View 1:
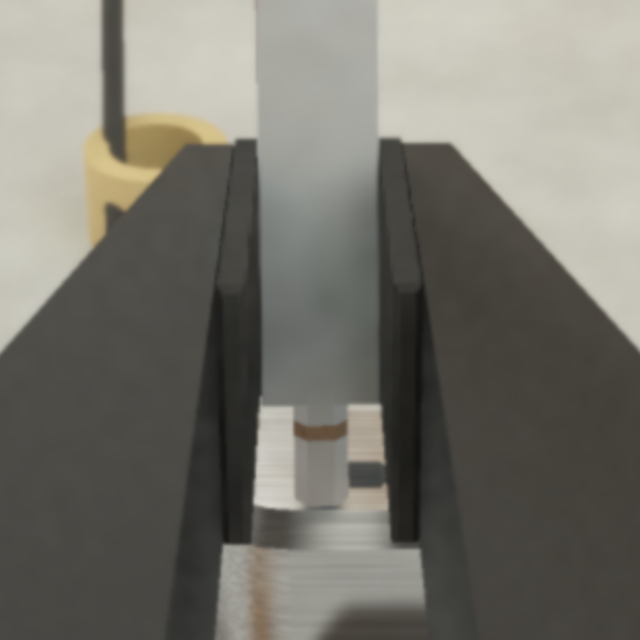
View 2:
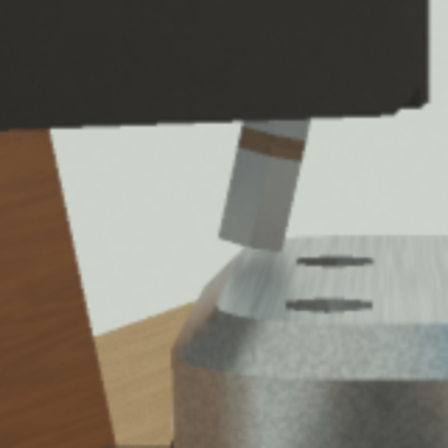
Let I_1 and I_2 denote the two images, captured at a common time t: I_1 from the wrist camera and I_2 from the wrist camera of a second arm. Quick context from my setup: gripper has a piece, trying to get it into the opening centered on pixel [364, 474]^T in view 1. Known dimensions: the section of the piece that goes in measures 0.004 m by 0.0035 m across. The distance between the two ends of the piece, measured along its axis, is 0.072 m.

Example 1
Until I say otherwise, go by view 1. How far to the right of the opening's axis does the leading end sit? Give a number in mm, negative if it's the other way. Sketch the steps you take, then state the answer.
Leading end at (321, 499), opening at (364, 474)
Gap along the axis ≈ 0.5 mm
Pushed straight in, it lands at (321, 505)
Its miss has a component of 43.4 px to the left
Scale that way ≈ 13.24 px/mm
Offset = 43.4 / 13.24 = 3.3 mm
So: -3.3
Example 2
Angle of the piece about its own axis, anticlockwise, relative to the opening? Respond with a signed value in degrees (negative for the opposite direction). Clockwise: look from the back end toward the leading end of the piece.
2
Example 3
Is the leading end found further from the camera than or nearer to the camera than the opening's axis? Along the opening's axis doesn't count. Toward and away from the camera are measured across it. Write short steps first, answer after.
View 1: leading end at (321, 499), opening at (364, 474)
View 2: leading end at (250, 243), opening at (335, 261)
Let g be the gap along the axis, d the offset away from view 1's camera, and s the offset to the right in view 1
s ≈ -3.3 mm
In view 1 it looks -1.8 mm out along the axis: 0.87 g + 0.49 d + 0.01 s = -1.8
In view 2 it looks -4.5 mm across the axis (right is positive): 1.0 d - 0.02 s = -4.5
Solving: g = 0.5 mm, d = -4.6 mm
So: nearer
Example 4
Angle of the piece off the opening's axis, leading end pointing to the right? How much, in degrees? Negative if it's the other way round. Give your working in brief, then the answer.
Leading end at (321, 499)
30 mm back along its center line: (317, 95)
If it were straight, that would be at (318, 113)
The difference has a component of 2.6 px to the left
At about 14.23 px/mm, that's 2.6 / 14.23 = 0.2 mm
Its back end leans asin(0.2 / 30) = 0° that way
So: 0
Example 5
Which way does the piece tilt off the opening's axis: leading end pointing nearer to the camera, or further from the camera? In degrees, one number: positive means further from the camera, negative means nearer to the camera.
-13
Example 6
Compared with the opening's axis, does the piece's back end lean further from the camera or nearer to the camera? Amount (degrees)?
13° further
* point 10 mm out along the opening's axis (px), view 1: (365, 356)
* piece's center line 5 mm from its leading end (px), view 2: (270, 151)
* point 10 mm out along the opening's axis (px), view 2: (333, 65)
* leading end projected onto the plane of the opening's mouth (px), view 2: (250, 253)
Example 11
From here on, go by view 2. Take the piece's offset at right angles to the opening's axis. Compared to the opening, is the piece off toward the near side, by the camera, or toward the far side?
Toward the far side, 3.4 mm.
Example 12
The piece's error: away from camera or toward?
Away from the camera.
